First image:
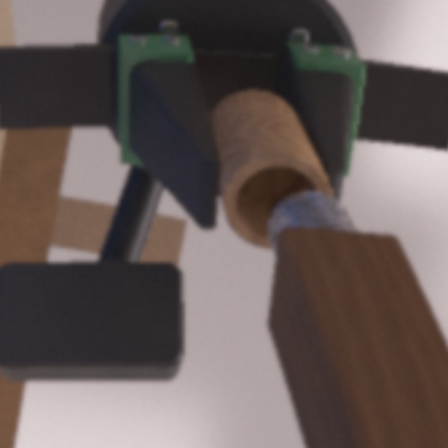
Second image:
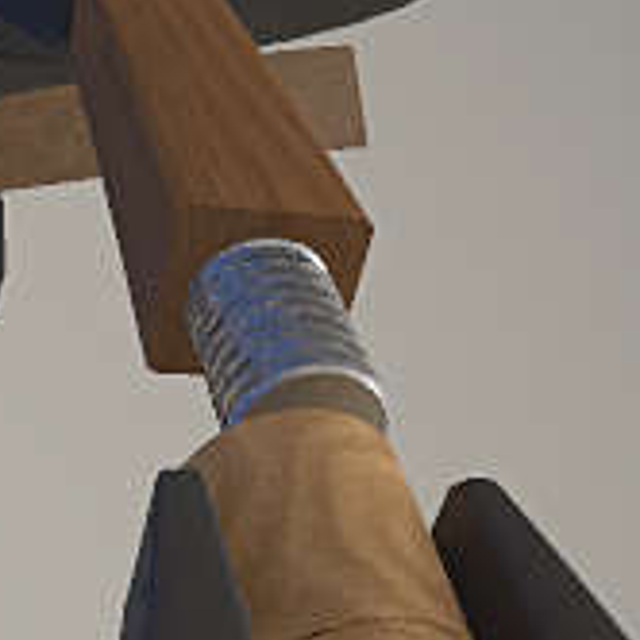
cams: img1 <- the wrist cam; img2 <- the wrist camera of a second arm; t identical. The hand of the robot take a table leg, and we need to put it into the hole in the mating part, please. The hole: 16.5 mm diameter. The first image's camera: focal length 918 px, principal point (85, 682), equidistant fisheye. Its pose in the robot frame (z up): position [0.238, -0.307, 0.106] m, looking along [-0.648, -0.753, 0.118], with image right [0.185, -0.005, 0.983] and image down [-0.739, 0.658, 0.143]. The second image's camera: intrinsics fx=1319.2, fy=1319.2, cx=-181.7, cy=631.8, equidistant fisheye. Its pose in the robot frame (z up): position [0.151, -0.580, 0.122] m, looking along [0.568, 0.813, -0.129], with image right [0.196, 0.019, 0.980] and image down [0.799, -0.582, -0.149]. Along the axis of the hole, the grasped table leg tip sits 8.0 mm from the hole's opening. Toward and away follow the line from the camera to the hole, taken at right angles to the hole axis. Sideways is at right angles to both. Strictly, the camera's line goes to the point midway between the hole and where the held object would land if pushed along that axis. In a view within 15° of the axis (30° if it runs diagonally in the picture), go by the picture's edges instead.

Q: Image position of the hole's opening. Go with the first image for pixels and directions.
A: (278, 203)
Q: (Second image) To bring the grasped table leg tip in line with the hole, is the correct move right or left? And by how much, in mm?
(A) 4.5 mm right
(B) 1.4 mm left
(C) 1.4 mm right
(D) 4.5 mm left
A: D
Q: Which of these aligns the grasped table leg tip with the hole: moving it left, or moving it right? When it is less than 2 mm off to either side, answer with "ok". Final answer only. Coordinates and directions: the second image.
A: Left
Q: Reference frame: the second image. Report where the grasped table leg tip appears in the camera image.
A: (310, 436)
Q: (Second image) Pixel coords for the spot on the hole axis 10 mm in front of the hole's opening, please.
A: (254, 425)
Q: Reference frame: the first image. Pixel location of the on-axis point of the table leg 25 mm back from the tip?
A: (336, 294)
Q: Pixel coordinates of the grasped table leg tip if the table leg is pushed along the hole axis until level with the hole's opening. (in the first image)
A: (301, 208)
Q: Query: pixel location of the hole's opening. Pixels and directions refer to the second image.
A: (280, 502)
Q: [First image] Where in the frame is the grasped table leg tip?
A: (308, 226)
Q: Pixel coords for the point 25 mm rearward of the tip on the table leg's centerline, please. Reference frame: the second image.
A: (250, 277)
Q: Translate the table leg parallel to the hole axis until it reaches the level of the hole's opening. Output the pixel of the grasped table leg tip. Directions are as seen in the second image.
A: (334, 497)
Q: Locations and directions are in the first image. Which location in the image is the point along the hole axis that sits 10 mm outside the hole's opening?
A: (285, 226)
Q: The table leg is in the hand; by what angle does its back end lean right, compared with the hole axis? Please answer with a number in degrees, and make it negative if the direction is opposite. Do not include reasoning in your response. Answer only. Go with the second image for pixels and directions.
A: 1
